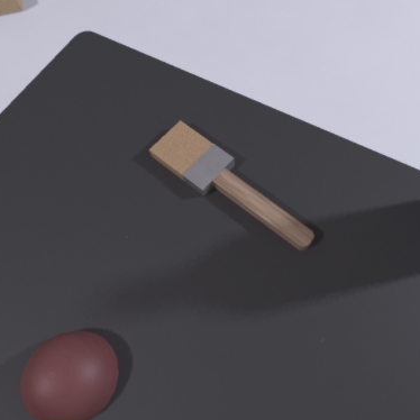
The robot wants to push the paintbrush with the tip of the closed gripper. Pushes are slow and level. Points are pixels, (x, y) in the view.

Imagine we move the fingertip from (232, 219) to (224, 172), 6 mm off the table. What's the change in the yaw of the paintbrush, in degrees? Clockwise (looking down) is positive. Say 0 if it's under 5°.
-11
